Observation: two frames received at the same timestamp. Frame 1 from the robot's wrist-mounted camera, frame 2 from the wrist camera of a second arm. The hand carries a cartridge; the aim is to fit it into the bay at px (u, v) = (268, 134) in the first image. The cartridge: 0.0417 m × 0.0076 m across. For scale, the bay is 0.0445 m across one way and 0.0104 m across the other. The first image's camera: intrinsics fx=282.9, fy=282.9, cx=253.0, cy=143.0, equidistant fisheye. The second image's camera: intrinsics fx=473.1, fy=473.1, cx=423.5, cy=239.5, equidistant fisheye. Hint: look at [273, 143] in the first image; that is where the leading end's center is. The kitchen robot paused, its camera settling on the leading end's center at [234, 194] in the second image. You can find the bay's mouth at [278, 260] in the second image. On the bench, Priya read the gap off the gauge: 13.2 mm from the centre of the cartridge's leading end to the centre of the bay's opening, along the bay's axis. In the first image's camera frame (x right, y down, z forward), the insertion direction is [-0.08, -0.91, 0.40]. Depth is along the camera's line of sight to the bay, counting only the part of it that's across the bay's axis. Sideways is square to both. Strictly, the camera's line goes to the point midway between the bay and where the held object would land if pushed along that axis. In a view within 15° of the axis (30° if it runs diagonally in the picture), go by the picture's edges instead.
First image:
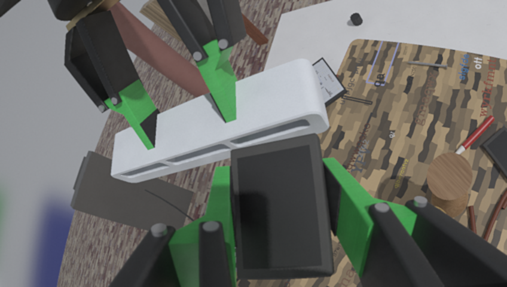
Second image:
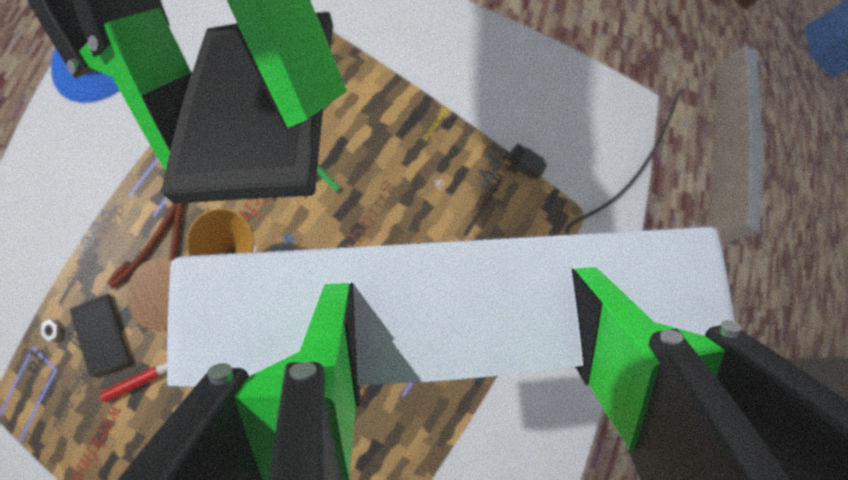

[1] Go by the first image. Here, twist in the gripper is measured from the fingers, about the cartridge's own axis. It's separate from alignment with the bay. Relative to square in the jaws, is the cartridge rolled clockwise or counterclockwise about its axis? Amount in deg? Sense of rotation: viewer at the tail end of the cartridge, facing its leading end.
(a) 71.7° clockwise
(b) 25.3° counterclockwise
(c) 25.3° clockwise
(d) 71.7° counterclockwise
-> b

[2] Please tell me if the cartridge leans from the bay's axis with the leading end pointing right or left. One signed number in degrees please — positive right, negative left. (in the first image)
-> 1.5

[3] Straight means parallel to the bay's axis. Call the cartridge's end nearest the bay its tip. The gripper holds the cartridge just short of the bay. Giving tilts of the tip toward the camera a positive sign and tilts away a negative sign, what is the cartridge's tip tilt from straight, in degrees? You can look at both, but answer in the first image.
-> +4.3°

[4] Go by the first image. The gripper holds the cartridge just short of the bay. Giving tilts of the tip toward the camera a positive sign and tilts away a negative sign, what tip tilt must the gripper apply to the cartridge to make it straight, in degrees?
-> -4.3°

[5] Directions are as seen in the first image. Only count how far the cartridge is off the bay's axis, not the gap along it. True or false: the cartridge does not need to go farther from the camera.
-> False

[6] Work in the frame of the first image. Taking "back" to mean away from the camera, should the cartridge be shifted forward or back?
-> back

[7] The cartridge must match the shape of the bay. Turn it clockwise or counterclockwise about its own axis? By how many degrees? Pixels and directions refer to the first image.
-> 3.7° counterclockwise

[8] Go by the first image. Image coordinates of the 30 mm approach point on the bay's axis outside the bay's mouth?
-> [275, 188]

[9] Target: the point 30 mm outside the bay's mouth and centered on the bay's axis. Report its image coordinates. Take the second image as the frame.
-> [282, 160]

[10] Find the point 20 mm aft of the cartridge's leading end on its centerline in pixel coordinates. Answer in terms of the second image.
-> [245, 128]

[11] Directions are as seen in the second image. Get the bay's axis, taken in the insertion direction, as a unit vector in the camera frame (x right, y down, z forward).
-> [0.07, 0.95, -0.29]

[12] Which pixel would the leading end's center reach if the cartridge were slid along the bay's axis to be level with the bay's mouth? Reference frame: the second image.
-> [230, 245]

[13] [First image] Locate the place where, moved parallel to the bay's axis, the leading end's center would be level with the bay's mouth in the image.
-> [270, 118]
